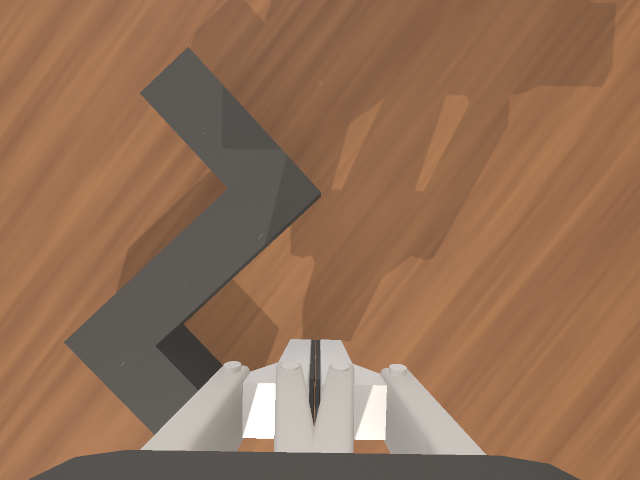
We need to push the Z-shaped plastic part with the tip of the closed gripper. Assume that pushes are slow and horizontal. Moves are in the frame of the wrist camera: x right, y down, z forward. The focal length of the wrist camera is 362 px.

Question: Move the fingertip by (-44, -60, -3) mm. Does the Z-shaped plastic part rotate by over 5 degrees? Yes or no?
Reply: Yes

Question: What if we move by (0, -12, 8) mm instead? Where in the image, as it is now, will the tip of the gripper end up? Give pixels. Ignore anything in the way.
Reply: (315, 319)
